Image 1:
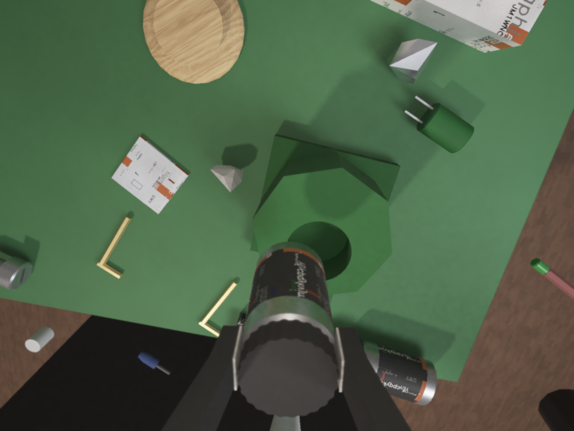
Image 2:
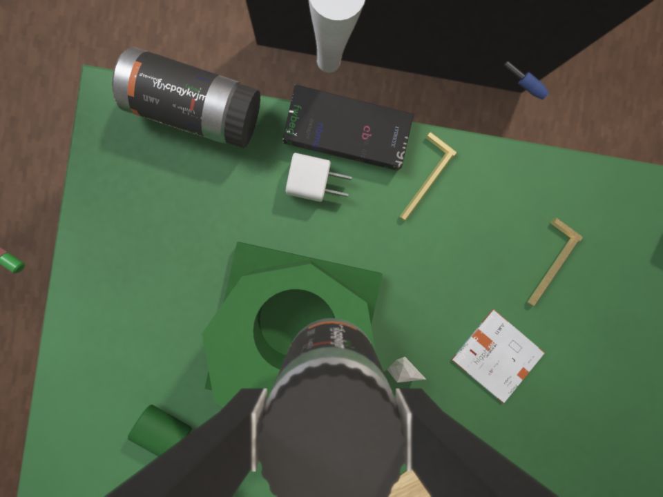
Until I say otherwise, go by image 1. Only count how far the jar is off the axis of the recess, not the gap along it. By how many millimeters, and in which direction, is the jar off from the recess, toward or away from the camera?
5.8 mm toward the camera

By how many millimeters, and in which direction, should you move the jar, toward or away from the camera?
5.8 mm away from the camera

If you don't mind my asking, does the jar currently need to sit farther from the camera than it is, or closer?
farther

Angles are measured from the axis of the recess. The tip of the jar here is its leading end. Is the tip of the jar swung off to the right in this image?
No.

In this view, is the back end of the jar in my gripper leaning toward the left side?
No

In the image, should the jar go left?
No
